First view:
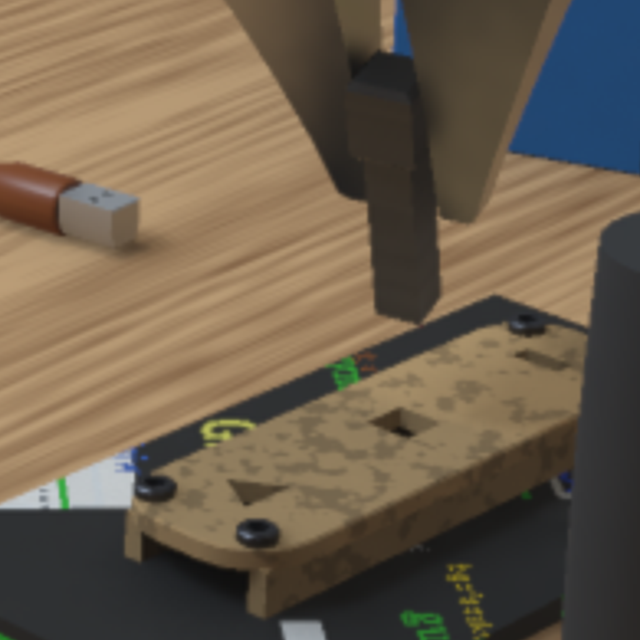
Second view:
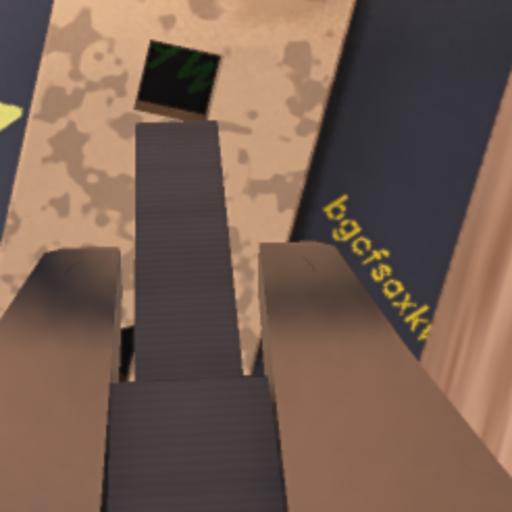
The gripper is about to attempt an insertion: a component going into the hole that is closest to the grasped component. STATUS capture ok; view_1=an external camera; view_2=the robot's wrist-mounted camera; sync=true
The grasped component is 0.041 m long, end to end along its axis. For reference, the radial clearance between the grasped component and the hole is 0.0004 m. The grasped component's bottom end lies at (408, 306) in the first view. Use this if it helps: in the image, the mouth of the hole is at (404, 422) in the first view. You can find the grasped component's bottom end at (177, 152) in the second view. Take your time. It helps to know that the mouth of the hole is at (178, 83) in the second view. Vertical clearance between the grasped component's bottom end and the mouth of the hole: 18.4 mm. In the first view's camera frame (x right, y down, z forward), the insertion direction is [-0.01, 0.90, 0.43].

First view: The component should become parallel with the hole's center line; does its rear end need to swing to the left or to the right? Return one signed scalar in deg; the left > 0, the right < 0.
-5

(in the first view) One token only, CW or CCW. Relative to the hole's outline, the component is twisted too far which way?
CCW

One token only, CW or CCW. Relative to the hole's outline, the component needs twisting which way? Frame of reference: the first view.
CW

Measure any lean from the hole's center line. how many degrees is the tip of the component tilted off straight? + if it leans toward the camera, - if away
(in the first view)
-16°

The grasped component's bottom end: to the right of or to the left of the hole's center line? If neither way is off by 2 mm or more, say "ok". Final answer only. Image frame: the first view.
ok
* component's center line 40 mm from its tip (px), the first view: (392, 74)
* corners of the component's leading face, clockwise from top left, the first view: (397, 285), (441, 297), (420, 326), (375, 314)
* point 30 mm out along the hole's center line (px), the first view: (414, 229)
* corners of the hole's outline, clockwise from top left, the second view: (150, 39), (224, 55), (206, 125), (133, 109)
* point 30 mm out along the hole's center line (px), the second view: (178, 205)
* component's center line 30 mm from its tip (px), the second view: (191, 449)
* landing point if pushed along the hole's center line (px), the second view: (177, 86)
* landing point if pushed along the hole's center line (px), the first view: (402, 423)

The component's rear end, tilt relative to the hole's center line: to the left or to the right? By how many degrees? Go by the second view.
right, 2°

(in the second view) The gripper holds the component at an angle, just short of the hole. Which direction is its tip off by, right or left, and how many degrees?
Left, 2 degrees
